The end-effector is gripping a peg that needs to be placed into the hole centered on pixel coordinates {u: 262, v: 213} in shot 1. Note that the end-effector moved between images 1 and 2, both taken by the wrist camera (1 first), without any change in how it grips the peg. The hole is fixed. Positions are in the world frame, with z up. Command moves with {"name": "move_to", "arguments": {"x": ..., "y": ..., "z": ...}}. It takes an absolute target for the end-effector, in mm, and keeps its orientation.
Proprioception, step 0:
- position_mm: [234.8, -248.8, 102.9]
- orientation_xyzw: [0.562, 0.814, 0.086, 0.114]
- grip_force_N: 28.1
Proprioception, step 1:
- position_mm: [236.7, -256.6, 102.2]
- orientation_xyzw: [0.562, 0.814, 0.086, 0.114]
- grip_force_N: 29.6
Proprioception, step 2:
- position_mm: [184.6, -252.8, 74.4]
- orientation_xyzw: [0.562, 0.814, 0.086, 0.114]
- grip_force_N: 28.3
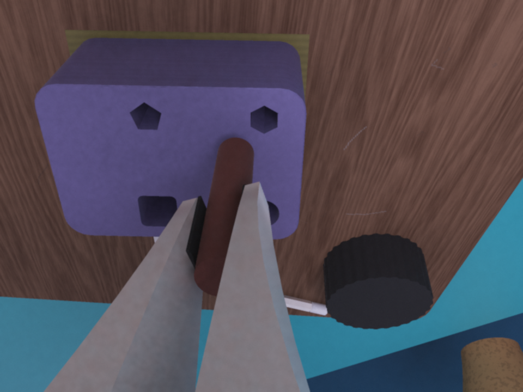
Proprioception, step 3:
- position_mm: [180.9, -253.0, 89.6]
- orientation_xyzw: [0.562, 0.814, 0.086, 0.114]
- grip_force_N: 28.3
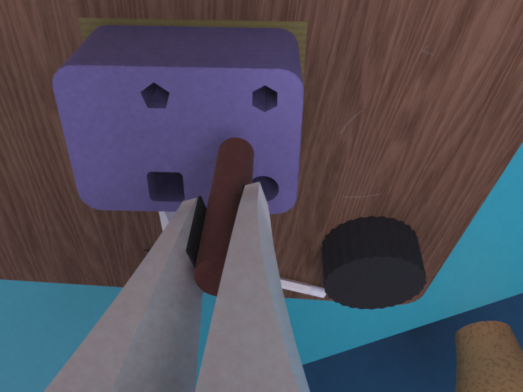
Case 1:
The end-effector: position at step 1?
[236.7, -256.6, 102.2]
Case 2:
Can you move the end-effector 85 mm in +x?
{"name": "move_to", "arguments": {"x": 265.9, "y": -253.0, "z": 89.6}}
